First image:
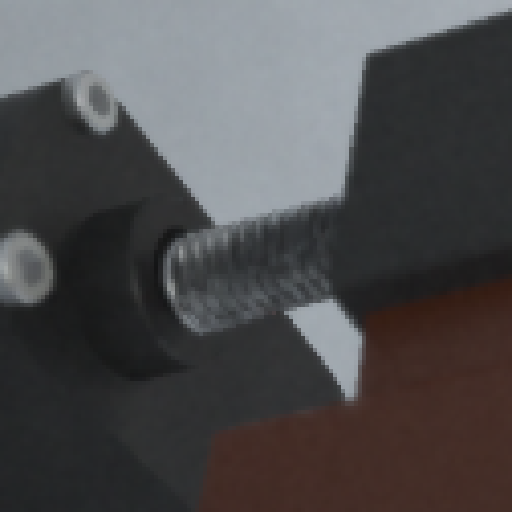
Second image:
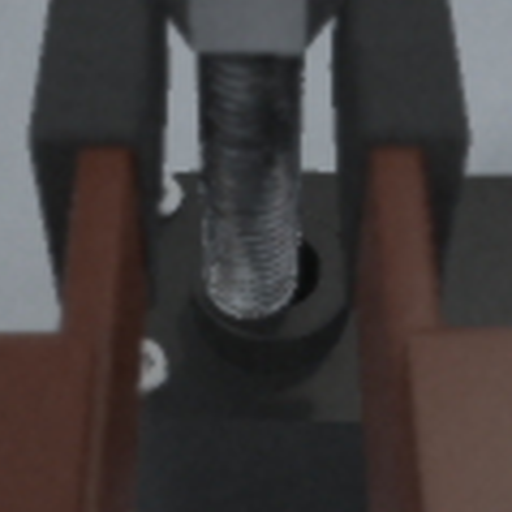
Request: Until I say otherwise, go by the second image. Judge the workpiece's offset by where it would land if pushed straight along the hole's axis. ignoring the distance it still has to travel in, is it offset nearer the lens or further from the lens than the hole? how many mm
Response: nearer the lens, 3.7 mm
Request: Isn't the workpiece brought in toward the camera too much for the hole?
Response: Yes
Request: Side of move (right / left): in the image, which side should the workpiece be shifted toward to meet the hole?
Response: Right
